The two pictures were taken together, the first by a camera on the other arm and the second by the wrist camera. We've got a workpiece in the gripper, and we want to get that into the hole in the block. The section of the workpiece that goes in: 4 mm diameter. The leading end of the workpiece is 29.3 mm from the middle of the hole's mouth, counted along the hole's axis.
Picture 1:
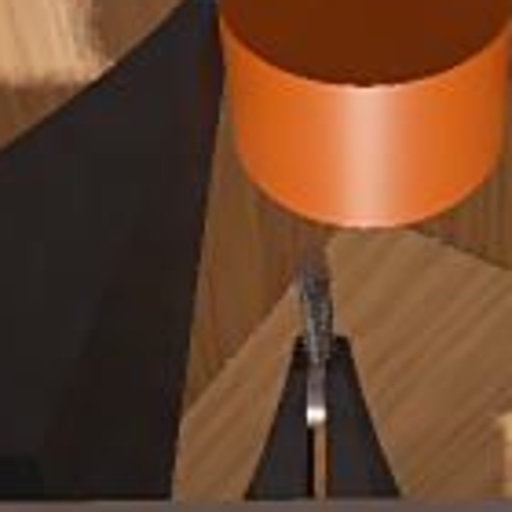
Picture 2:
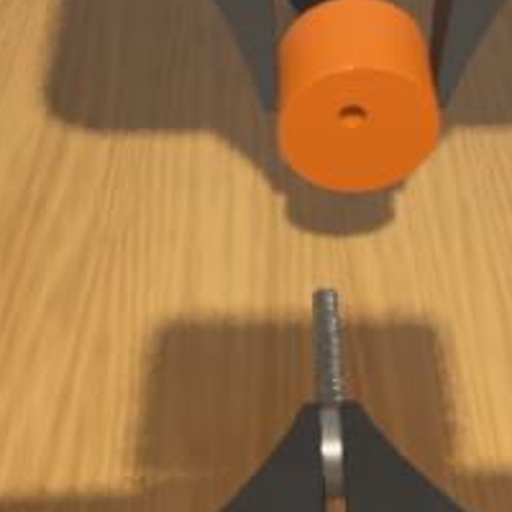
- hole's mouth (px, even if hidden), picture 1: (355, 145)
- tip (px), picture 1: (313, 260)
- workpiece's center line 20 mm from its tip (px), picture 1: (319, 347)
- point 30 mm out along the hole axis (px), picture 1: (360, 324)
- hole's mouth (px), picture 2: (352, 116)
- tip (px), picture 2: (325, 293)
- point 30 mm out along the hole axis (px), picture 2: (366, 264)
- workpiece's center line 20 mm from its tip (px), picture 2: (331, 418)
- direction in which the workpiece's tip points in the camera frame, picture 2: [-0.05, -0.87, 0.49]
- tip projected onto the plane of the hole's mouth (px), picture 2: (317, 153)
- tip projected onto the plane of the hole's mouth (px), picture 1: (301, 86)

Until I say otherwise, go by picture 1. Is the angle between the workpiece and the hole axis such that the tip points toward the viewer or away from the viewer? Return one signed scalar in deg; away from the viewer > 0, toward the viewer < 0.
-2

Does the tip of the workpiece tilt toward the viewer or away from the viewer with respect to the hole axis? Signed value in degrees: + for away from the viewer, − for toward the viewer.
-2

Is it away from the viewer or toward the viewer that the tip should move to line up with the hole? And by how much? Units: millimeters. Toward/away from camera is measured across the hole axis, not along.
8 mm toward

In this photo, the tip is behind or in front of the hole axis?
behind

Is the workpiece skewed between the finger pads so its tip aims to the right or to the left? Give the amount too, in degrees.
0 deg

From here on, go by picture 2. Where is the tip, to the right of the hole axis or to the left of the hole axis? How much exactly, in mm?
6 mm left

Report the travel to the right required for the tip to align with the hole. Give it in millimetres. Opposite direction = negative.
6
